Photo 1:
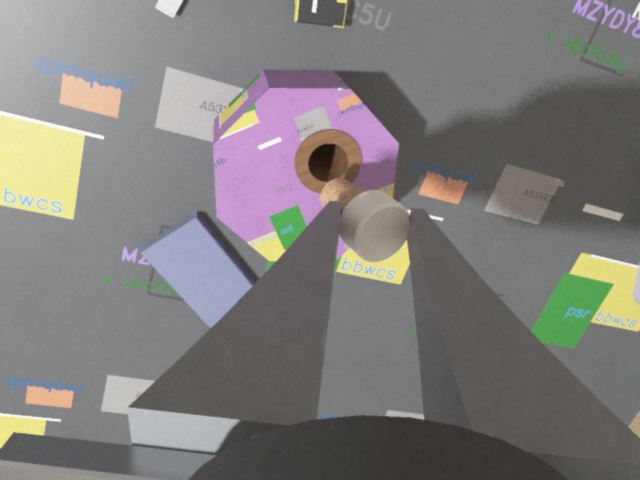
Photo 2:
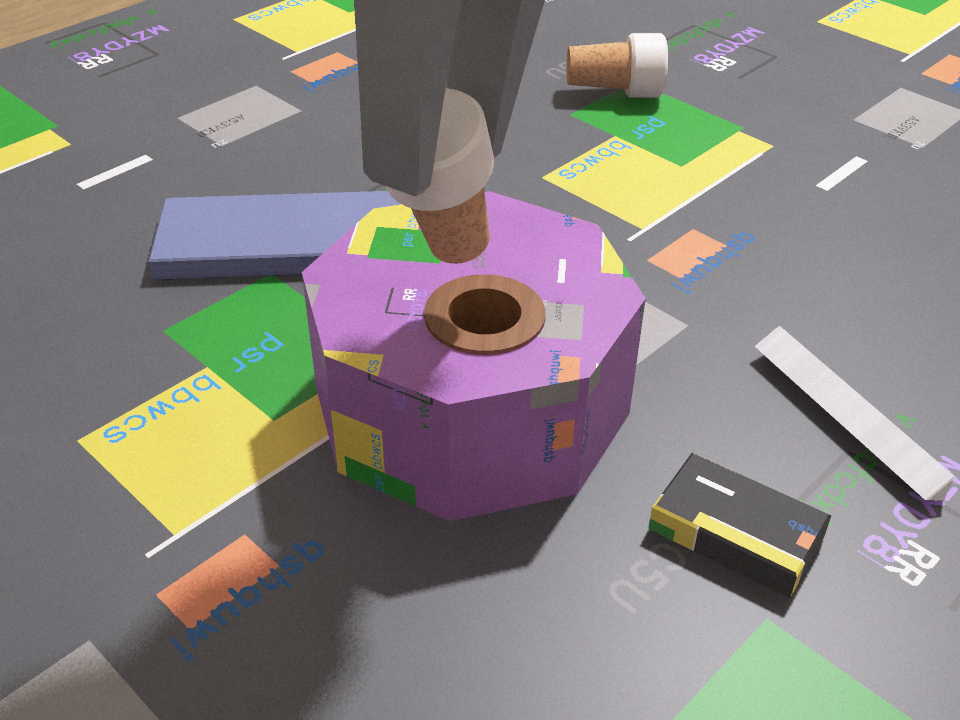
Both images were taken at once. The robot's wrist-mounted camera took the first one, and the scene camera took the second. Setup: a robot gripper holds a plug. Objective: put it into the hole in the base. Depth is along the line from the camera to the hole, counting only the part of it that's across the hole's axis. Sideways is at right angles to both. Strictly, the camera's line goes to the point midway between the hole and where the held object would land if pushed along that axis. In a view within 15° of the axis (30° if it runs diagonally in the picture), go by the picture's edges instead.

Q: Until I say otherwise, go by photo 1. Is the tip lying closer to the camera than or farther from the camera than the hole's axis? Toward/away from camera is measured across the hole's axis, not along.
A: Farther
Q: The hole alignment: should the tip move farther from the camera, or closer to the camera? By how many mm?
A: Closer, 5.6 mm
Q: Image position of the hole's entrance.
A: [328, 163]
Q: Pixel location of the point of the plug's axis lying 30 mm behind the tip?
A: [379, 230]
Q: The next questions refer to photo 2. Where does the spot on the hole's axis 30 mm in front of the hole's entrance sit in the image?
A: [486, 194]
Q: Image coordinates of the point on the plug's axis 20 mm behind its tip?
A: [440, 174]
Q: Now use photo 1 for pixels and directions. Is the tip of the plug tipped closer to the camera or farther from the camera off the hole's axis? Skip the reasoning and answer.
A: Closer
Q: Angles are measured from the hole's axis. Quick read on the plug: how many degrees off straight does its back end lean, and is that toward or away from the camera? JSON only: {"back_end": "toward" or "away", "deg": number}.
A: {"back_end": "away", "deg": 10}
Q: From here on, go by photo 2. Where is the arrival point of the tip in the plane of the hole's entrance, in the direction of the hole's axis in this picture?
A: [459, 302]
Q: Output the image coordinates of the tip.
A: [459, 239]
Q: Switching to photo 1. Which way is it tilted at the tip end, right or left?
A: left
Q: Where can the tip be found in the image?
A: [335, 194]
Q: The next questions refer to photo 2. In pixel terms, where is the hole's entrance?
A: [484, 310]
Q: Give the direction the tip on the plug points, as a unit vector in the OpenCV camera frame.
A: [0.17, 0.54, 0.82]
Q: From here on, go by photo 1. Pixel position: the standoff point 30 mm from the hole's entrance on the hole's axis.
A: [343, 192]
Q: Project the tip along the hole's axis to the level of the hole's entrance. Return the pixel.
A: [327, 177]
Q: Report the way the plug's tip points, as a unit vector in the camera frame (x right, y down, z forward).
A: [-0.46, -0.46, 0.76]
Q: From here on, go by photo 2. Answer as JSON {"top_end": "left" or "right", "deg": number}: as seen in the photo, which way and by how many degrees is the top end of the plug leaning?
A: {"top_end": "left", "deg": 10}
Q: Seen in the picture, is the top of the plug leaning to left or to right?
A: left
